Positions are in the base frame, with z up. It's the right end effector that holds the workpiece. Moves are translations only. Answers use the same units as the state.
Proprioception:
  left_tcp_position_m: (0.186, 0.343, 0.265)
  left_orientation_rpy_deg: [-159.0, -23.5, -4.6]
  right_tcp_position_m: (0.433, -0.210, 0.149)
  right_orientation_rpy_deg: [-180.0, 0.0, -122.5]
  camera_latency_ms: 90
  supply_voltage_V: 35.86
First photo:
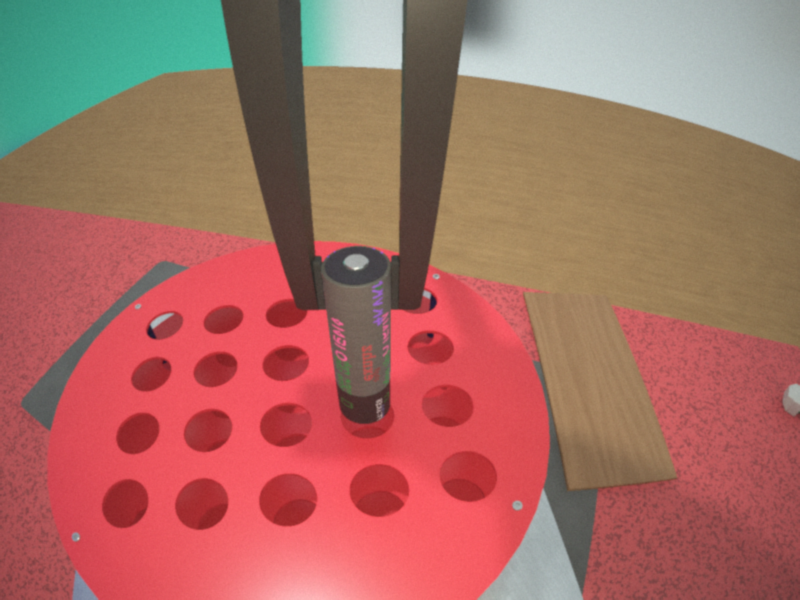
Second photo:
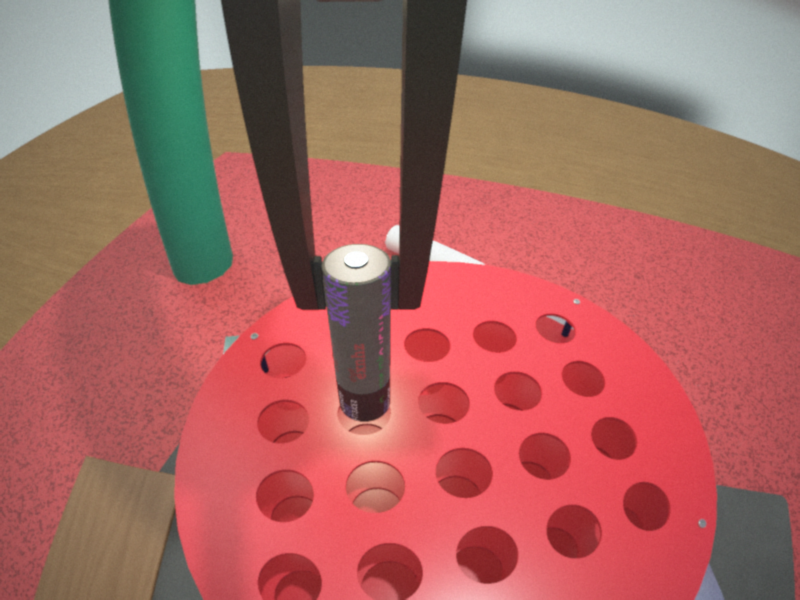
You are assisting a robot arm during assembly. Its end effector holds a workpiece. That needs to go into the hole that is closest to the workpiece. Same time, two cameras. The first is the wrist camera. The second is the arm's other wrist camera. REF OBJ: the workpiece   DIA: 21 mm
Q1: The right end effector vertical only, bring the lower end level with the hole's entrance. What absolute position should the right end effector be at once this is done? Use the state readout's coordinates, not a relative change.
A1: (0.433, -0.210, 0.140)
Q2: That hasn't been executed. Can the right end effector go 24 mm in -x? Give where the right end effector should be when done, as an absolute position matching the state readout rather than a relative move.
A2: (0.409, -0.210, 0.149)
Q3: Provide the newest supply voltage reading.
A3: 35.86 V
